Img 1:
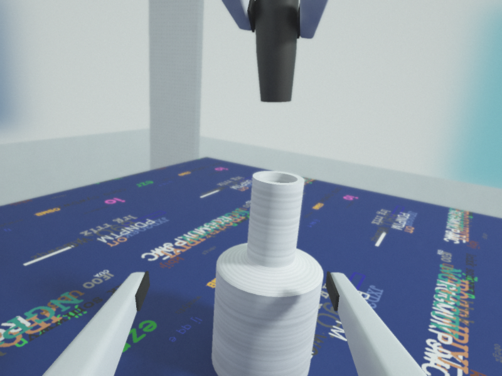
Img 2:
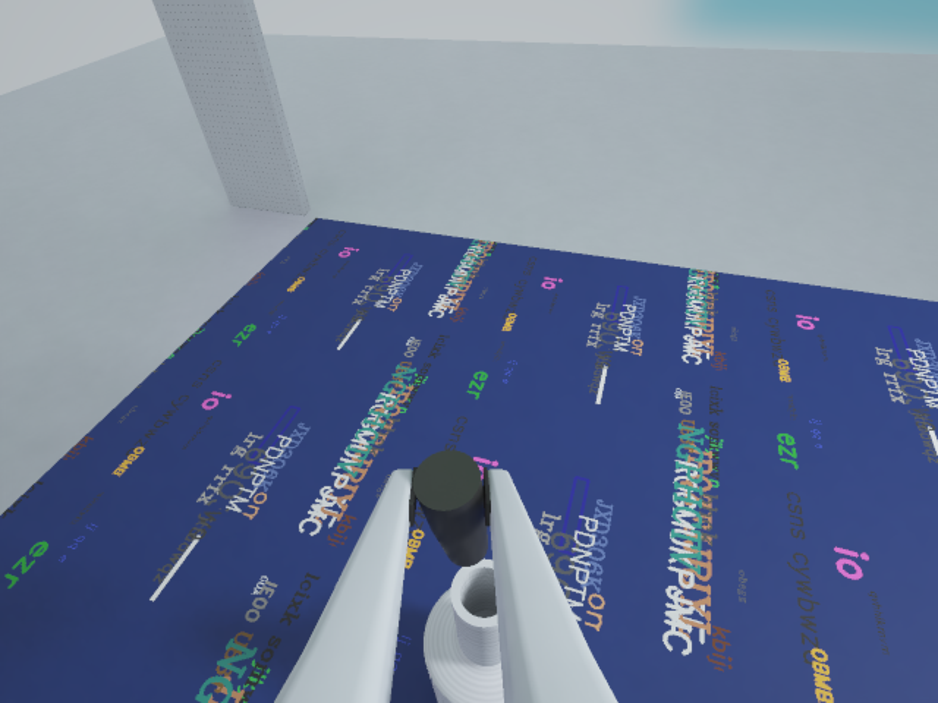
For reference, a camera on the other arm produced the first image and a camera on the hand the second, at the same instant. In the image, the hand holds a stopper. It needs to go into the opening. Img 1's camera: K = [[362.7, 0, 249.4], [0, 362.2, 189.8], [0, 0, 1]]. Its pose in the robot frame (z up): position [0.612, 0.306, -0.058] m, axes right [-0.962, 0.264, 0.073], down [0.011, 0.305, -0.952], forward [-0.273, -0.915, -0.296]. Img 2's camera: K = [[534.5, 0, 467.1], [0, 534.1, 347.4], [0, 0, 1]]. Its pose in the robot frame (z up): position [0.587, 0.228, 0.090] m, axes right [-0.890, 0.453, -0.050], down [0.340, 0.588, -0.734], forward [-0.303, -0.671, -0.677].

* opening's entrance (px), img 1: (278, 177)
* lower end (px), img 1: (275, 101)
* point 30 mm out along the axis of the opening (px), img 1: (285, 111)
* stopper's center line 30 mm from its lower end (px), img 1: (276, 25)
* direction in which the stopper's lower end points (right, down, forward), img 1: [0.02, 0.95, 0.32]
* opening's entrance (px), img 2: (484, 591)
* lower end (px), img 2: (466, 545)
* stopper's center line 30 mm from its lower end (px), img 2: (451, 496)
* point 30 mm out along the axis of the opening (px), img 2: (481, 551)
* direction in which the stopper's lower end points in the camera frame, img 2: [0.13, 0.70, 0.70]
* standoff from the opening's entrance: 34 mm
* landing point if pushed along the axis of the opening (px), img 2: (471, 592)
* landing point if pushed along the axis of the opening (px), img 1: (268, 176)
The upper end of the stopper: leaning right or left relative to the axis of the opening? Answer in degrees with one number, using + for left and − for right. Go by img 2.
+5
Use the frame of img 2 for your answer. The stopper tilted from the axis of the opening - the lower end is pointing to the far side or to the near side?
far side
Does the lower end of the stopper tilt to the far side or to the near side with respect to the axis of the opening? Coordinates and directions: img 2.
far side
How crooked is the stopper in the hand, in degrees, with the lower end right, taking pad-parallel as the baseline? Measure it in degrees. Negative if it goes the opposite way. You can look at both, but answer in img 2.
+9
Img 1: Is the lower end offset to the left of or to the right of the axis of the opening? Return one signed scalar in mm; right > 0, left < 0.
-4
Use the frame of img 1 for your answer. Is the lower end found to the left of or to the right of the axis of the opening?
left
